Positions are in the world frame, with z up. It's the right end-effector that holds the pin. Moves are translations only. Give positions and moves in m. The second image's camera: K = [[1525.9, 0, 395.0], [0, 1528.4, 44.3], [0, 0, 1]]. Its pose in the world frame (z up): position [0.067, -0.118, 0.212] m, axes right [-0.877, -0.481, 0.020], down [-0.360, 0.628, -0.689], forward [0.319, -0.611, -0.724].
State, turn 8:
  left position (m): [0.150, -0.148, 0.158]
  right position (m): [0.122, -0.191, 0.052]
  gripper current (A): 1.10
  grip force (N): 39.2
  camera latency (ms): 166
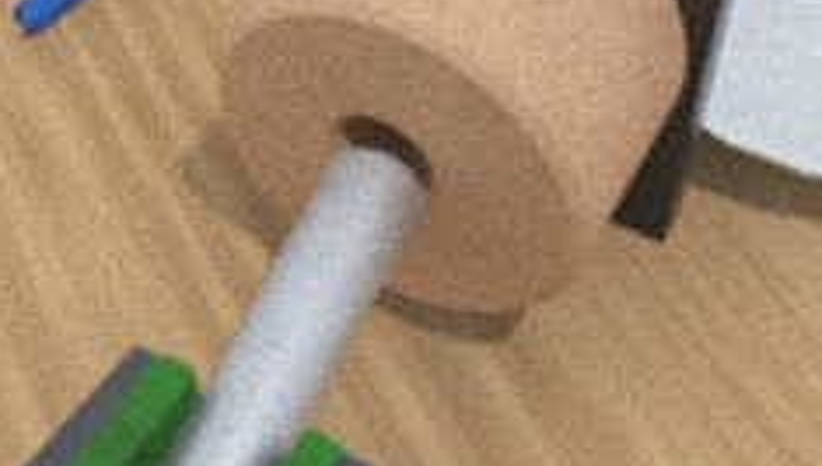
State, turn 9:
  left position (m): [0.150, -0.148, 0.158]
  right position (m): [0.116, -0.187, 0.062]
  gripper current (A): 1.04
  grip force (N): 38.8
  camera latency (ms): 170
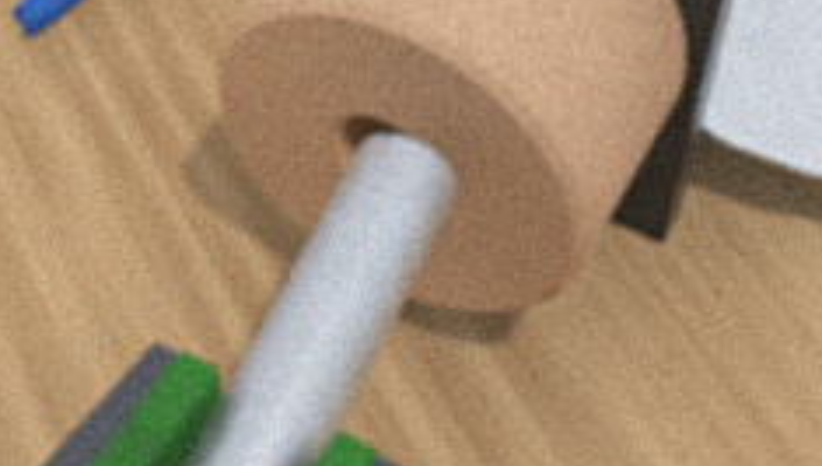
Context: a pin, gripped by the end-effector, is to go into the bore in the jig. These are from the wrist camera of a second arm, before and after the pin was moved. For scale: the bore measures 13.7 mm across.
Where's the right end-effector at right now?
[0.116, -0.187, 0.062]
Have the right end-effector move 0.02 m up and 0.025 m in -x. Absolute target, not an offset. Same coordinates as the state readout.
[0.091, -0.187, 0.082]
